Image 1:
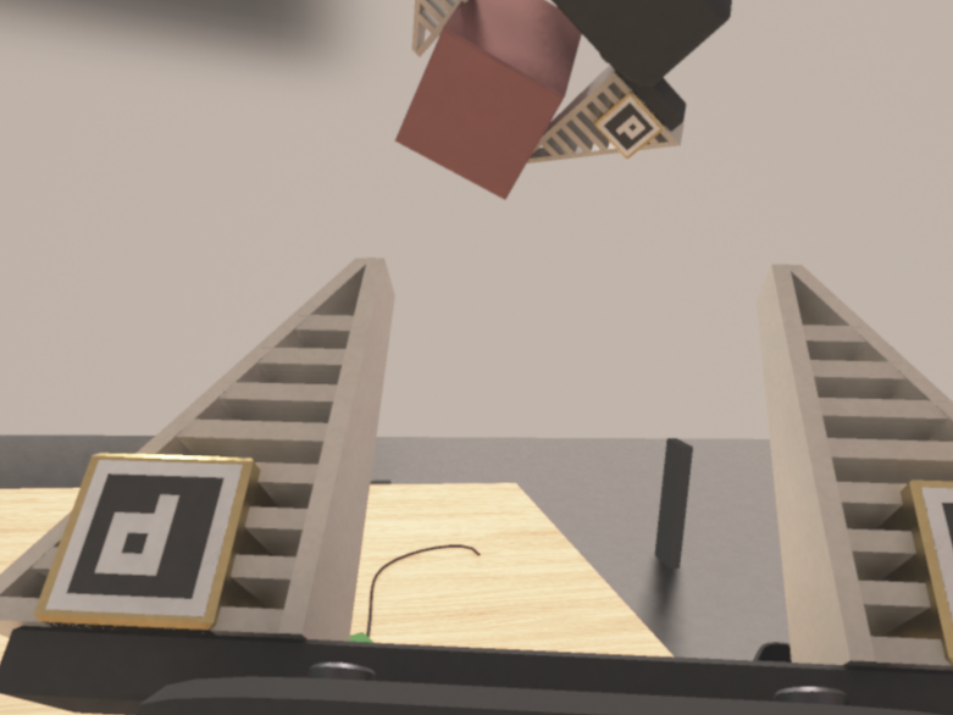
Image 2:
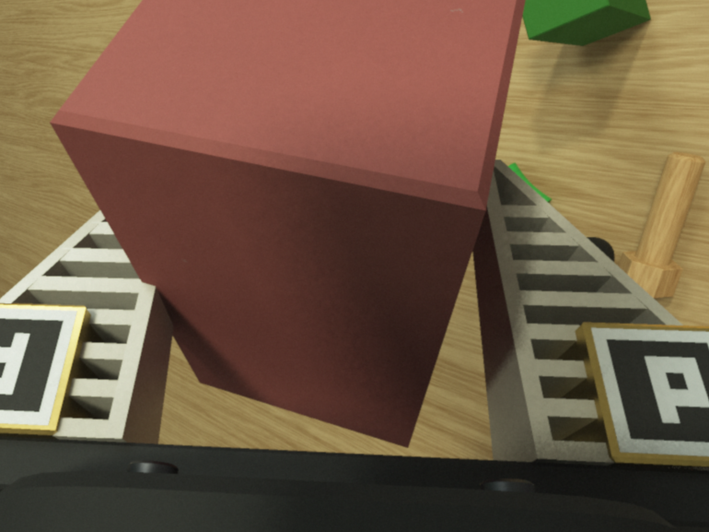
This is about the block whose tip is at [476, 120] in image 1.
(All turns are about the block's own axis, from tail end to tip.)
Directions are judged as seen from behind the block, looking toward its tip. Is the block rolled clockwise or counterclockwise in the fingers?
clockwise

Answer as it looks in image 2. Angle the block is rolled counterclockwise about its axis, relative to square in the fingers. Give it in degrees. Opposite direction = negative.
-16

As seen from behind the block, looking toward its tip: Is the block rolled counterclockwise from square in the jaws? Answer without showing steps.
no

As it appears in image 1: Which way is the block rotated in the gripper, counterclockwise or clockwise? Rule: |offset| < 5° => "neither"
counterclockwise
